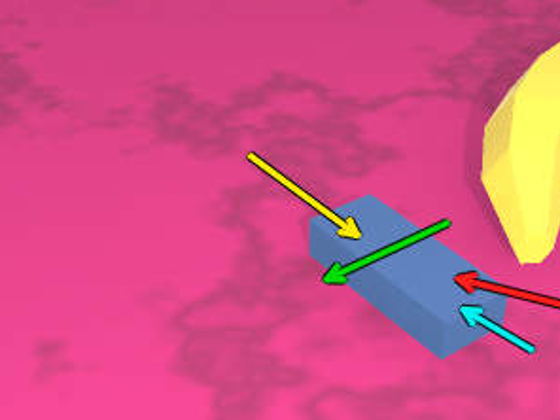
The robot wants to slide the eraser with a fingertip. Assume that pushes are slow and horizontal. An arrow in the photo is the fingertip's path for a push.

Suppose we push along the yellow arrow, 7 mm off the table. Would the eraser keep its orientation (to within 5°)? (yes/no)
yes
